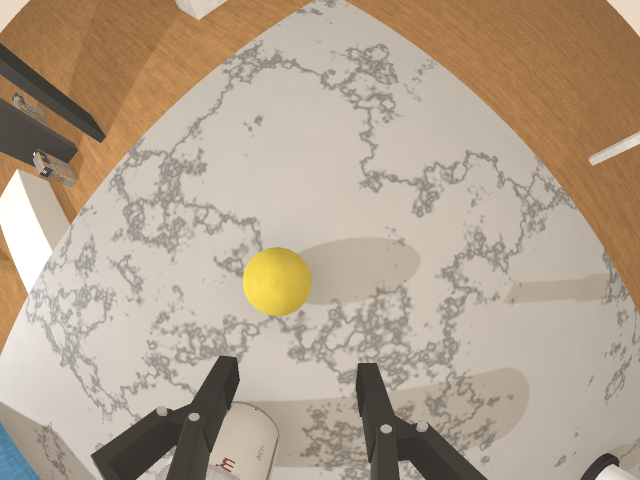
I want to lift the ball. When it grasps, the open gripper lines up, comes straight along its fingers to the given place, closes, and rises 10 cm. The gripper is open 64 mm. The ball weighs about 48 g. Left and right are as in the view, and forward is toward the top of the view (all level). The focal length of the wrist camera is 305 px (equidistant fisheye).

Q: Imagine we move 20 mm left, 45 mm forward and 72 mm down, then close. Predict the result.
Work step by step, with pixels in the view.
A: Open fingertips: [237, 283] and [319, 287]
Their height above the table: 32 mm
Way in: clear.
The fingers overlap it by 21 mm from their tips.
Width at the pads: 51 mm
Once gripped, the pads press on it about 10° from head-on.
Weight: about 48 g
Center of mass: [277, 281]
The pads can hold that.
Answer: It's held firmly, and lifts cleanly.

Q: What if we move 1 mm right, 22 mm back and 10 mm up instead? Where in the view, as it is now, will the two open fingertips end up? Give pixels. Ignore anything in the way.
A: [238, 411] and [360, 417]

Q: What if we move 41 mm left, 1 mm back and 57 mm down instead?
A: [206, 344] and [290, 351]

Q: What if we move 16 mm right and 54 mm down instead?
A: [279, 348] and [369, 350]

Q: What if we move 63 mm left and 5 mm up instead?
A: [136, 358] and [237, 375]
